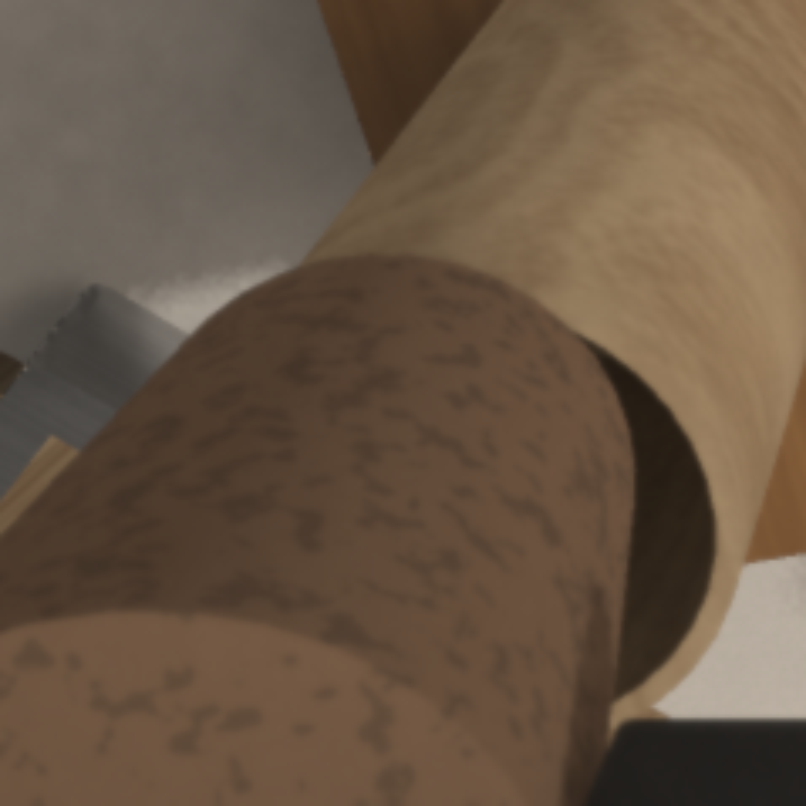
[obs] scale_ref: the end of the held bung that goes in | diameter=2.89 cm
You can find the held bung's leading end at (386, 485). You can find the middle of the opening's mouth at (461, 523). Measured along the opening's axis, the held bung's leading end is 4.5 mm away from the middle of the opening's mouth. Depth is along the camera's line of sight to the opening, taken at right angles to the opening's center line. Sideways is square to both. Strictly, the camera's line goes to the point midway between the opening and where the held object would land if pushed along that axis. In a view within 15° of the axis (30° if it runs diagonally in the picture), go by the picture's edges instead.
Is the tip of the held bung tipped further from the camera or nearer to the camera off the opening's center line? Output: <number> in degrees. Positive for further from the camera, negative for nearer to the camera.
11

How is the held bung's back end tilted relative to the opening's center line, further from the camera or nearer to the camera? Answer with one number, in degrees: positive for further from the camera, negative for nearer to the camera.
-11

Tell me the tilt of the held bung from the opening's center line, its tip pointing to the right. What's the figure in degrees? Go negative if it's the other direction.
-3

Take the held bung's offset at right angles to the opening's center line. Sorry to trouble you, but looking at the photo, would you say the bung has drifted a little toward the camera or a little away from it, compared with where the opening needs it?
toward

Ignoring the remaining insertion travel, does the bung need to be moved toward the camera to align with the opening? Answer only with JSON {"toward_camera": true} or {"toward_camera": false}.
{"toward_camera": false}

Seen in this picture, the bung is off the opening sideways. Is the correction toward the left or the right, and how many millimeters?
Toward the right, 4.7 mm

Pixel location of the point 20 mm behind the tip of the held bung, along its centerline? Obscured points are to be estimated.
(301, 669)

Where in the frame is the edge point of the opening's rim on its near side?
(569, 328)

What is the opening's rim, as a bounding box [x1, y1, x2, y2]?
[204, 297, 714, 734]

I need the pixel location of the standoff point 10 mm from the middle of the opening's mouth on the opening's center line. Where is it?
(405, 631)

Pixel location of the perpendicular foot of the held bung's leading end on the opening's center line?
(437, 570)

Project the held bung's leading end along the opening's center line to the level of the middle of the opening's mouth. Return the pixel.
(412, 441)

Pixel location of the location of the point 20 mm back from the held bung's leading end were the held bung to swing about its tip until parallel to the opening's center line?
(245, 726)
